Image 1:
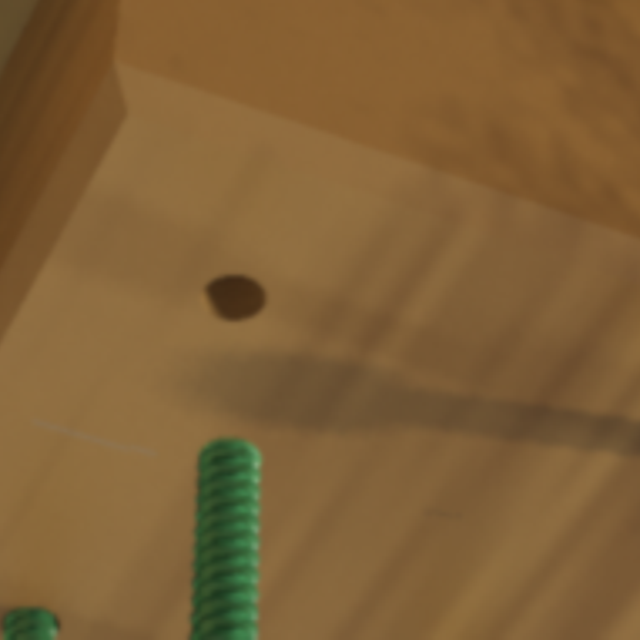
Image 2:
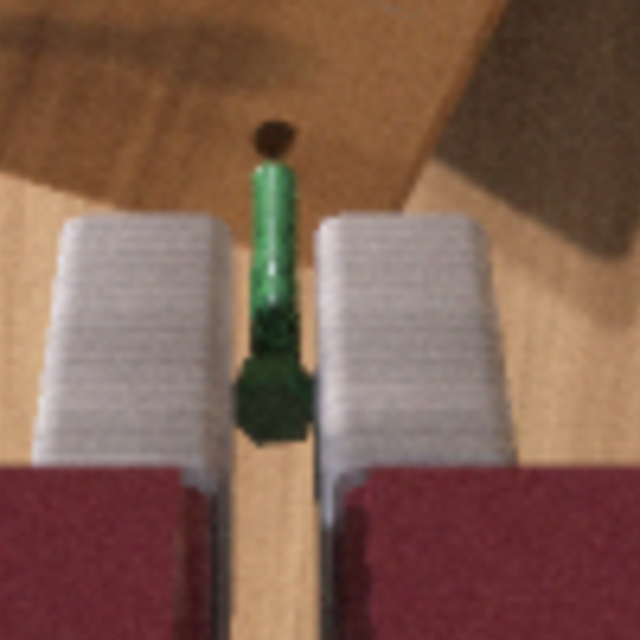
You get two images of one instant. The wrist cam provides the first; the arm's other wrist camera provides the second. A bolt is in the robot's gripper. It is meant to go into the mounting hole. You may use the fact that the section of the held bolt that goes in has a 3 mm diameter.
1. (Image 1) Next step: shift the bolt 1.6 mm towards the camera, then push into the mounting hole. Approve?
No. Tilt the bolt's back end 2° towards the camera, pivoting on its tip. Then make that move, and slide it straight in.
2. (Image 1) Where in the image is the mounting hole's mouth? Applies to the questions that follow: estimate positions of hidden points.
(234, 298)
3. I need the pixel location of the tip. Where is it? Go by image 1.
(228, 455)
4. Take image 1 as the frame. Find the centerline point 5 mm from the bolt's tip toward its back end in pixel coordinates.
(225, 563)
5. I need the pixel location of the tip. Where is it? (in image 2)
(274, 179)
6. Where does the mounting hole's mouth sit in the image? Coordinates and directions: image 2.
(275, 139)
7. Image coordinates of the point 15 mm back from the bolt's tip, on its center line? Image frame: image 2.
(274, 311)
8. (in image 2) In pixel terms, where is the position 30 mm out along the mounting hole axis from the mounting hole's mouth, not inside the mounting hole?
(271, 425)
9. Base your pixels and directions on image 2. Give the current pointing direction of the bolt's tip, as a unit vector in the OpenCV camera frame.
[0.00, -0.60, 0.80]
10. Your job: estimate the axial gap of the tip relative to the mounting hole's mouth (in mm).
7.2
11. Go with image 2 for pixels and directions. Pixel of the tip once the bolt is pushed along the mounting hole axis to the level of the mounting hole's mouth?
(275, 119)
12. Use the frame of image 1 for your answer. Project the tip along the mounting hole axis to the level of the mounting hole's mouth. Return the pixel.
(231, 321)
